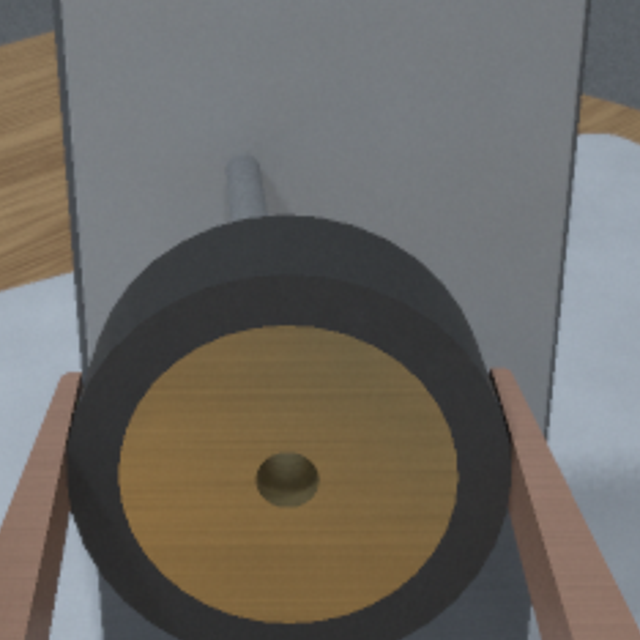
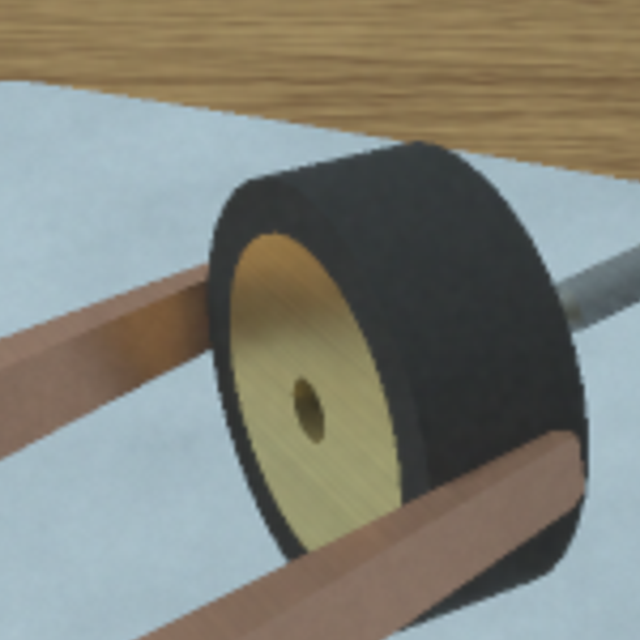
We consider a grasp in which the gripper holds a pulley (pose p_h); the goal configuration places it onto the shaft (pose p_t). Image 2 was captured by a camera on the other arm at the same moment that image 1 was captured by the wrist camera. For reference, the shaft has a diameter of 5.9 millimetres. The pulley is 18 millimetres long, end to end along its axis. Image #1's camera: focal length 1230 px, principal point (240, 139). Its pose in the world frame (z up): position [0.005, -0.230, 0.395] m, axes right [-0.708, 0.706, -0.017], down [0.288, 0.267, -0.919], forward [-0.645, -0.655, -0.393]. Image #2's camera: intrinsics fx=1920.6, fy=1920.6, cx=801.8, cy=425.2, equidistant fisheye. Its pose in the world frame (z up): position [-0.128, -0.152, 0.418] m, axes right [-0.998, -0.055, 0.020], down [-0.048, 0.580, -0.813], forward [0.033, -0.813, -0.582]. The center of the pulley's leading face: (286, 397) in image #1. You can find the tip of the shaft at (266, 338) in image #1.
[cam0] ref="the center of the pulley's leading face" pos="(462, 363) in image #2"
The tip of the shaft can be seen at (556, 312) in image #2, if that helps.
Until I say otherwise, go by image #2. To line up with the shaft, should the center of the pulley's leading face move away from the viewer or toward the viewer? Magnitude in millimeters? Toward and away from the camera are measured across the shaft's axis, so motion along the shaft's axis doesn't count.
Away, 1 mm
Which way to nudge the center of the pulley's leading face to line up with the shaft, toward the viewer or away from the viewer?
Away
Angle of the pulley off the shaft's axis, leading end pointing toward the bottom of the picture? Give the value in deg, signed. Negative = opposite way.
8
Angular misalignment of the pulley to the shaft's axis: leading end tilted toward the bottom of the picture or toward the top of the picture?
Down
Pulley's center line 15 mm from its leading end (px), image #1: (287, 463)
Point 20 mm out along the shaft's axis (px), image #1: (278, 431)
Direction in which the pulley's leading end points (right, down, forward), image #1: [0.03, -0.29, 0.96]
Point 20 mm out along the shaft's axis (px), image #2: (407, 384)
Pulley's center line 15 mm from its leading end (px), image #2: (337, 402)
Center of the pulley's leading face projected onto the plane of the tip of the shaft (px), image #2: (564, 314)
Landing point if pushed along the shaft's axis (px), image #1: (276, 335)
